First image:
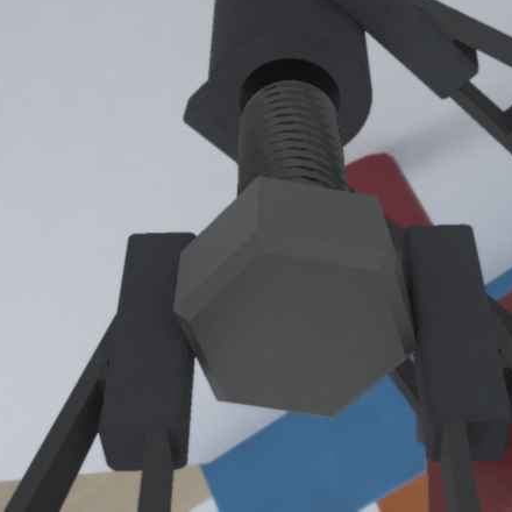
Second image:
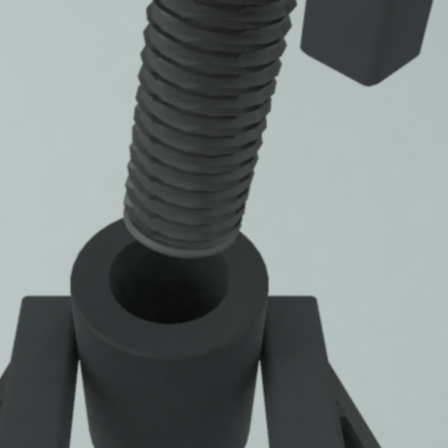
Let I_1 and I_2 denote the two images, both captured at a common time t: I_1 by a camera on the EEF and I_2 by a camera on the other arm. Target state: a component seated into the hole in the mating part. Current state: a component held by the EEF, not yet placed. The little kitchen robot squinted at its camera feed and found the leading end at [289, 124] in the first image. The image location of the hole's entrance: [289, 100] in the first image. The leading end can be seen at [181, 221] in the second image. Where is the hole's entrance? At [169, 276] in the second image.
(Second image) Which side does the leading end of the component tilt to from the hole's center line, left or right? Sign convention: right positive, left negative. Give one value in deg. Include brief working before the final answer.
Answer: Leading end at [181, 221]
20 mm back along its center line: [205, 87]
If it were straight, that would be at [183, 96]
The difference has a component of 23.0 px right
At about 8.74 px/mm, that's 23.0 / 8.74 = 2.6 mm
Its tail end leans asin(2.6 / 20) = 7° that way, so its leading end points left
Answer: -7

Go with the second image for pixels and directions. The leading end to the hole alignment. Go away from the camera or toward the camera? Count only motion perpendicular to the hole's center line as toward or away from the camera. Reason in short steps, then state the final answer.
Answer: The second image: leading end at [181, 221], hole at [169, 276]
The first image: leading end at [289, 124], hole at [289, 100]
Let g be the gap along the axis, d the offset away from the second image's camera, and s the offset to the right in the second image
s ≈ 1.5 mm
In the second image it looks 7.2 mm out along the axis: 0.66 g + 0.75 d - 0.01 s = 7.2
In the first image it looks 3.6 mm out along the axis: 0.59 g - 0.56 d - 0.58 s = 3.6
Solving: g = 9.1 mm, d = 1.6 mm
Answer: Toward

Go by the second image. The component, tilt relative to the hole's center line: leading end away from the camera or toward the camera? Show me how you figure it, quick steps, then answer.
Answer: If it were straight, the component would be seen about 45° from end-on
It's seen about 52° from end-on
Its tail end leans 52 - 45 = 7° away from the camera, so its leading end points toward the camera
Answer: Toward
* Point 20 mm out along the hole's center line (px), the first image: [291, 179]
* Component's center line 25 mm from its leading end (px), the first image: [293, 208]
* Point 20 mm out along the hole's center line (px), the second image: [169, 166]
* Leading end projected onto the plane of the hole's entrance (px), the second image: [180, 268]
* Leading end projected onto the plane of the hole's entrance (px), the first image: [289, 90]
